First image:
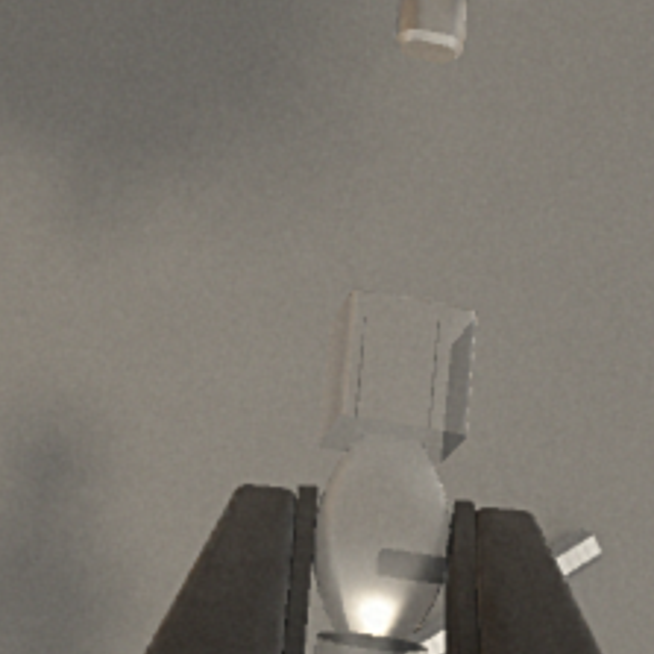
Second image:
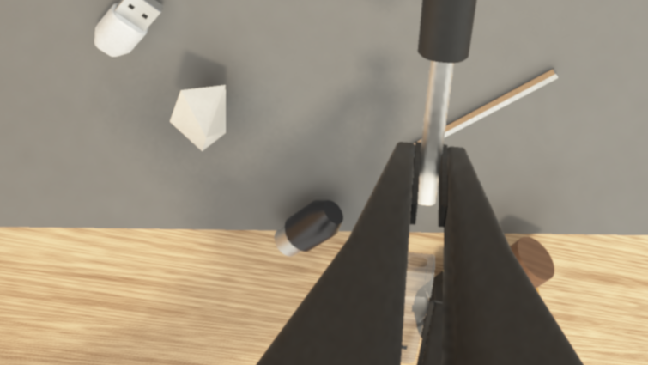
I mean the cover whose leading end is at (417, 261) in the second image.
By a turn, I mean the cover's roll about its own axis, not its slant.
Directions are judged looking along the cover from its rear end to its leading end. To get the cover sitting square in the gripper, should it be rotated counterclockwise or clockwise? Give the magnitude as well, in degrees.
counterclockwise, 10°
